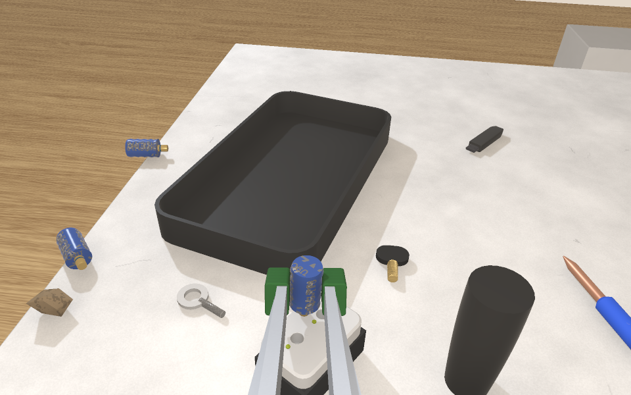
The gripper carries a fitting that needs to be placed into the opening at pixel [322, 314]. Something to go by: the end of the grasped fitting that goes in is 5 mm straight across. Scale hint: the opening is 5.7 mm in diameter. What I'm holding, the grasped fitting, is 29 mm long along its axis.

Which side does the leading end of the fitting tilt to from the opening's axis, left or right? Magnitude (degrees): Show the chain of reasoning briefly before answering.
Leading end at [303, 312]
20 mm back along its center line: [306, 281]
If it were straight, that would be at [304, 281]
The difference has a component of 1.6 px right
At about 2.37 px/mm, that's 1.6 / 2.37 = 0.7 mm
Its back end leans asin(0.7 / 20) = 2° that way, so its leading end points left
=> 2° left

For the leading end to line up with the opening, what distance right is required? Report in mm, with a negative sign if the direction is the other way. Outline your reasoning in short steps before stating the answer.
Leading end at [303, 312], opening at [322, 314]
Gap along the axis ≈ 1.1 mm
Pushed straight in, it lands at [303, 313]
Its miss has a component of 18.6 px left
Scale that way ≈ 2.23 px/mm
Offset = 18.6 / 2.23 = 8.3 mm
=> 8.3
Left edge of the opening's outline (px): [316, 313]
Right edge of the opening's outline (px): [328, 314]
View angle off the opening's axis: 40°
